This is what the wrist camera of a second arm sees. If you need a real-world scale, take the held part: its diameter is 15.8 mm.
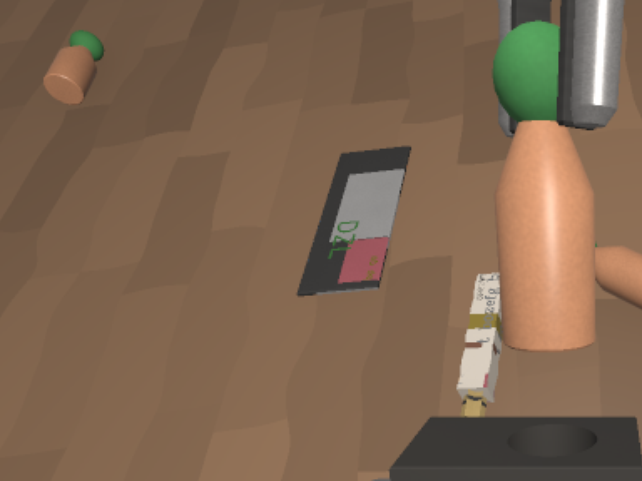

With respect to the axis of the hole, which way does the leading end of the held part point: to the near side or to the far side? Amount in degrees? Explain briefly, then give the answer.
If it were straight, the held part would be seen about 78° from end-on
It's seen about 78° from end-on
Its back end leans 78 - 78 = 0°
=> 0 degrees
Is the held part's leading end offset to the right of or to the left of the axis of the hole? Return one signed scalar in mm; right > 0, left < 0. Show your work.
Leading end at (549, 342), hole at (552, 439)
Gap along the axis ≈ 17.8 mm
Pushed straight in, it lands at (552, 439)
Its miss has a component of 0.1 px right
Scale that way ≈ 5.52 px/mm
Offset = 0.1 / 5.52 = 0.0 mm
=> 0.0
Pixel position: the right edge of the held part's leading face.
(592, 341)
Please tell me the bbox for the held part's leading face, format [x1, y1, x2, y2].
[506, 334, 592, 352]
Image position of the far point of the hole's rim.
(552, 424)
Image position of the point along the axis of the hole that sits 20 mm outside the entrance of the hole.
(549, 329)
